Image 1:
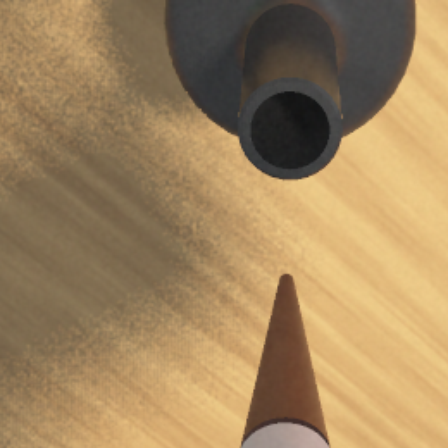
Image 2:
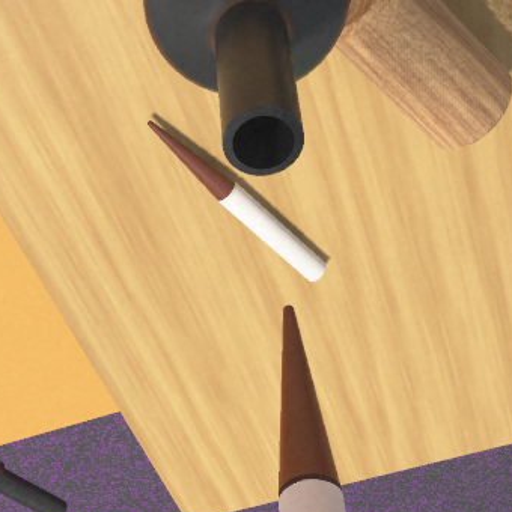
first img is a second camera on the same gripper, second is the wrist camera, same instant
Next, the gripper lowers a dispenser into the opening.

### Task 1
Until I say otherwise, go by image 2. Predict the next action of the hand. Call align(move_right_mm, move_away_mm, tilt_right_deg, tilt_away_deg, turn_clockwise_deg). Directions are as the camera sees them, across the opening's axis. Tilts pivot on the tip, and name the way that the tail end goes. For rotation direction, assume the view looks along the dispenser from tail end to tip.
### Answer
align(-0.8, 0.6, 0, 0, 0)
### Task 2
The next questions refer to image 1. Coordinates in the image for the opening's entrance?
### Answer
(290, 131)
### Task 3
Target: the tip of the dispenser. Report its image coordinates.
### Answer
(286, 280)
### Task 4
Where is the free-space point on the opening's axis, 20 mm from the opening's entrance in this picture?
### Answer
(289, 193)
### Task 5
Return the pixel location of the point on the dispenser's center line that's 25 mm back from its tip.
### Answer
(285, 410)
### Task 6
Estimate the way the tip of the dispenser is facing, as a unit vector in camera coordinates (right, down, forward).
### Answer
[0.00, -0.59, 0.81]
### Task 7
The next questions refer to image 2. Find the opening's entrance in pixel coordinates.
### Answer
(263, 143)
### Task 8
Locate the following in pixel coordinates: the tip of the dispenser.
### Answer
(288, 309)
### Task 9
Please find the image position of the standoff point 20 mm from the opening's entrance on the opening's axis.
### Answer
(272, 221)
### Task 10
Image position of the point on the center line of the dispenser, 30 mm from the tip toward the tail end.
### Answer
(308, 480)
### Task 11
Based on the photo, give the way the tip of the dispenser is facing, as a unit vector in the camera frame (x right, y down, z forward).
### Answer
[-0.03, -0.75, 0.66]
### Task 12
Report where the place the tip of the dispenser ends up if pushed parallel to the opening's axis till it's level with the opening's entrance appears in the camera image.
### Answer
(268, 139)
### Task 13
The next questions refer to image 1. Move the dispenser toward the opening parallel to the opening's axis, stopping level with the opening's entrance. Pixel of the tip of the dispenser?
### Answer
(287, 138)
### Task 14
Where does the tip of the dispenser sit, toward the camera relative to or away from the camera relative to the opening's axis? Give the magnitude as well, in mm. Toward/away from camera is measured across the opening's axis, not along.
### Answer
Away, 1 mm
